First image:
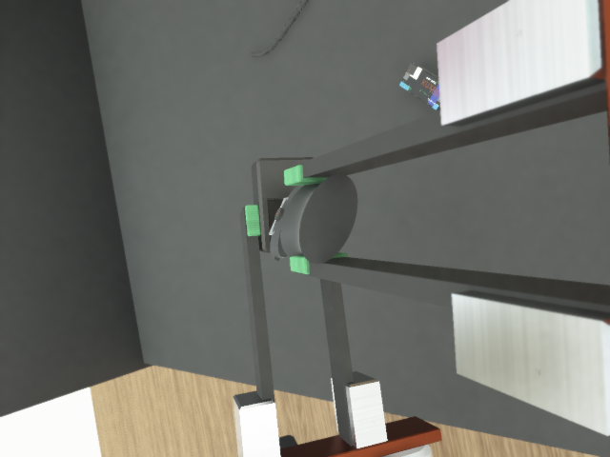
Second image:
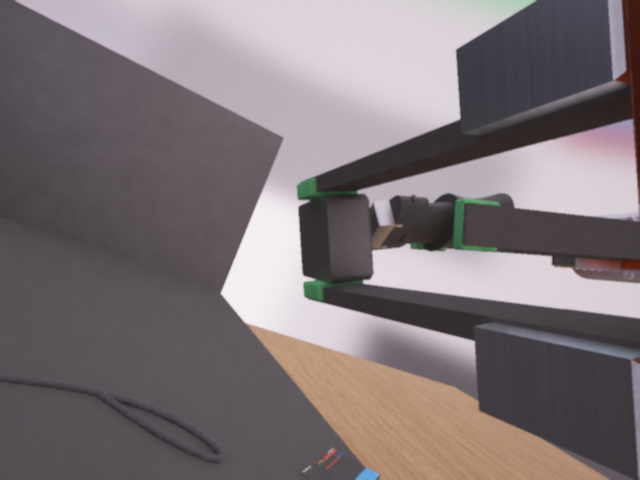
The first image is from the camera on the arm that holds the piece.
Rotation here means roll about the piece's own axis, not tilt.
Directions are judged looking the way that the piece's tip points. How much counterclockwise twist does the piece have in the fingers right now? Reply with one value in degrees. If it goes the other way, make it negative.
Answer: -28
